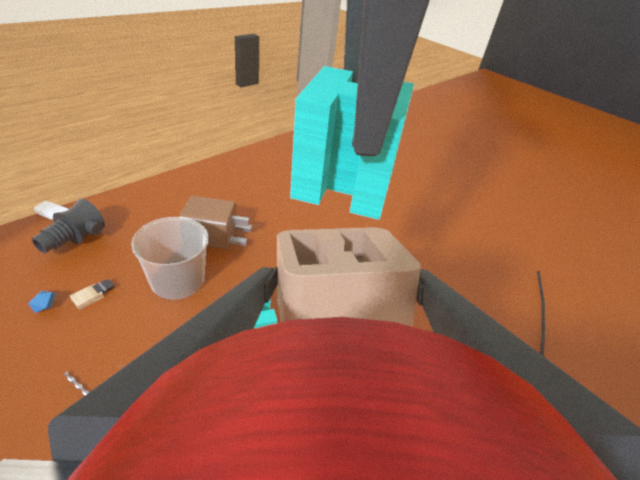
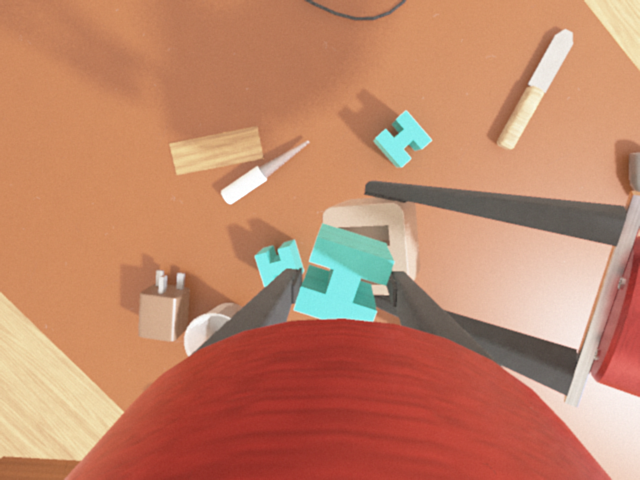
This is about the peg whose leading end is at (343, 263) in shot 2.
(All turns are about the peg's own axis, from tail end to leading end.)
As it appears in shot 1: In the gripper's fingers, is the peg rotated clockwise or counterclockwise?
Clockwise
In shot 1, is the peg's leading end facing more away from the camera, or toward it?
Away
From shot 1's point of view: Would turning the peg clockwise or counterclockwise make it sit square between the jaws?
Counterclockwise
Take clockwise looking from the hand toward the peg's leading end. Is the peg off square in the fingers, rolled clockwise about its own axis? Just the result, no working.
Yes
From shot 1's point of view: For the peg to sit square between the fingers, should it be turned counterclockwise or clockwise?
Counterclockwise
